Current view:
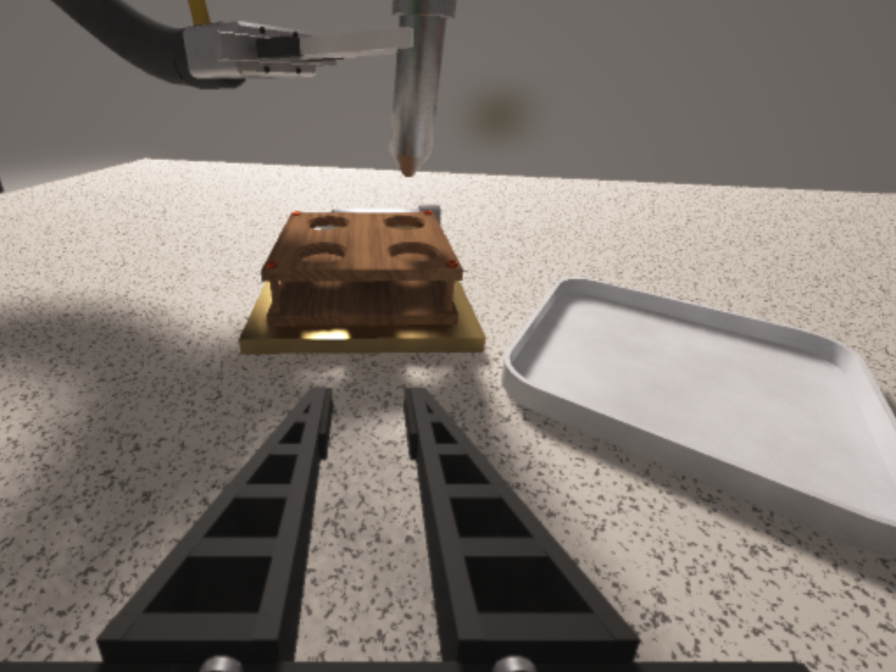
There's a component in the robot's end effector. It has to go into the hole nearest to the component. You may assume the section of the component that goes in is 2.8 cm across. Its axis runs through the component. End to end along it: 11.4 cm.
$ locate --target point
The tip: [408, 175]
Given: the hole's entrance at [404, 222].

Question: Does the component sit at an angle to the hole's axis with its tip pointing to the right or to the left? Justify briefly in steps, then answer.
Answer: Tip at [408, 175]
50 mm back along its center line: [415, 98]
If it were straight, that would be at [411, 98]
The difference has a component of 4.1 px to the right
At about 1.56 px/mm, that's 4.1 / 1.56 = 2.6 mm
Its upper end leans asin(2.6 / 50) = 3° that way, so its tip points to the left
Answer: Left

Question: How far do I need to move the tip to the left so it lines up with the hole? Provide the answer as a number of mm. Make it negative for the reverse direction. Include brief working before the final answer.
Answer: Tip at [408, 175], hole at [404, 222]
Gap along the axis ≈ 34.0 mm
Pushed straight in, it lands at [406, 222]
Its miss has a component of 1.4 px to the right
Scale that way ≈ 1.36 px/mm
Offset = 1.4 / 1.36 = 1.0 mm
Answer: 1.0

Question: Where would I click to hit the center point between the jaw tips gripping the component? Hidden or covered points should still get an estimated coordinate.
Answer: [425, 39]

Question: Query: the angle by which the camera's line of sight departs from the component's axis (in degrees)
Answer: 74°
